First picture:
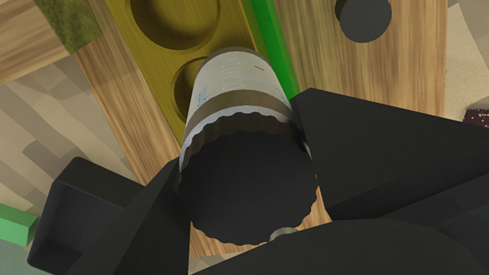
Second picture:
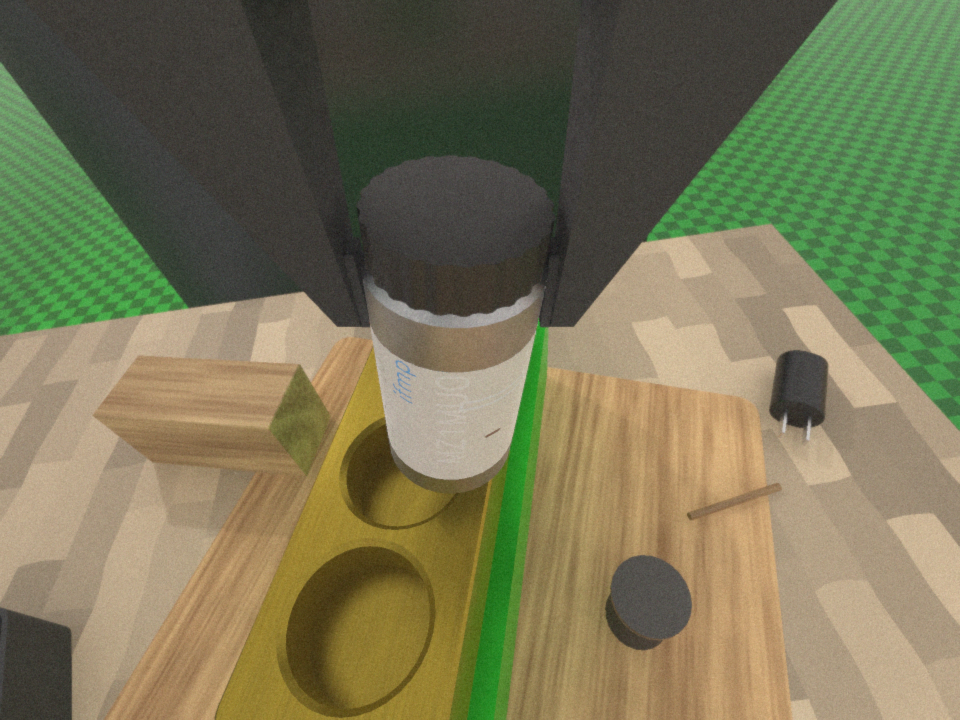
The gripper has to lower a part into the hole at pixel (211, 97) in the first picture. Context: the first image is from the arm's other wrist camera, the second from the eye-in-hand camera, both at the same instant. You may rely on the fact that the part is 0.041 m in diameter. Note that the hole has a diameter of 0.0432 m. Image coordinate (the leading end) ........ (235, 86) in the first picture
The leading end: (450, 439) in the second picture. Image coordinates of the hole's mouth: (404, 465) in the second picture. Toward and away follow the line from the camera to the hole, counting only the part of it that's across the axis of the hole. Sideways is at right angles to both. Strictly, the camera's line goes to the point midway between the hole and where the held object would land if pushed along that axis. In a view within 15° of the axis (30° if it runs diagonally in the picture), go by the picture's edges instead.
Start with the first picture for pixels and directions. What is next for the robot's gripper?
Swing the part's back end 6° to the left and 6° further from the camera, pivoting on its leading end. Shift the part 10.3 mm to the left and 15.5 mm further from the camera. Then guide it straight in.
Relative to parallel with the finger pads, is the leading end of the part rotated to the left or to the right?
Left
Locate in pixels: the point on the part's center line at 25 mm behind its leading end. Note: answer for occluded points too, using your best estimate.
(237, 104)
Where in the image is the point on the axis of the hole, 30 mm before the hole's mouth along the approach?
(202, 124)
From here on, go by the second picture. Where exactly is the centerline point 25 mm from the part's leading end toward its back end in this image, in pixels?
(451, 397)
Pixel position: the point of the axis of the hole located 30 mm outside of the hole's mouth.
(384, 419)
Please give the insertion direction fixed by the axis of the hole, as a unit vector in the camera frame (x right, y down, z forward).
[0.09, 0.64, 0.76]
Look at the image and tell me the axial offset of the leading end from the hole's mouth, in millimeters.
11.1
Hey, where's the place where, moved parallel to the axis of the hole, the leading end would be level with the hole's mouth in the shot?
(454, 455)
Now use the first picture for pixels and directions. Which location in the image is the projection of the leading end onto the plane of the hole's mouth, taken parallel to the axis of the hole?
(237, 78)
